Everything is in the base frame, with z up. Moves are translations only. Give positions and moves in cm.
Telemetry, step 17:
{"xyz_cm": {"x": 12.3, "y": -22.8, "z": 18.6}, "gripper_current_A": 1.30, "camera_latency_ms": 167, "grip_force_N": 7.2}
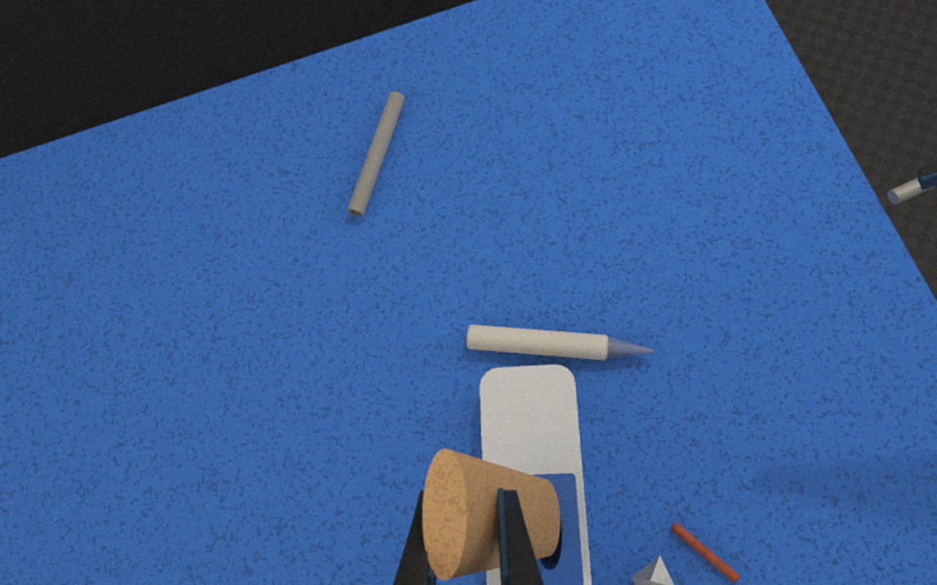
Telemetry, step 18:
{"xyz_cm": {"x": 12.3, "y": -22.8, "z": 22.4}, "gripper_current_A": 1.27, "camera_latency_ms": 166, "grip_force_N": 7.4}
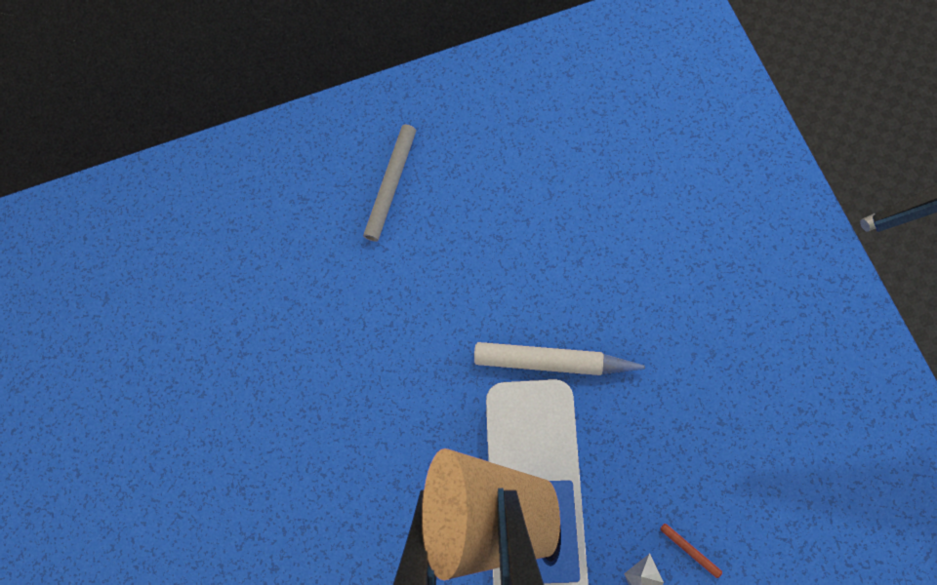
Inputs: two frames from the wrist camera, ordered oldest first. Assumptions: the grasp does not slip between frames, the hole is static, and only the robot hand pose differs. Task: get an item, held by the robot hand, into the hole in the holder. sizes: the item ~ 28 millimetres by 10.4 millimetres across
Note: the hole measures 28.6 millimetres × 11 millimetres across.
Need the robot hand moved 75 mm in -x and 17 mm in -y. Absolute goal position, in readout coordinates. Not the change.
{"x": 4.8, "y": -24.5, "z": 22.4}
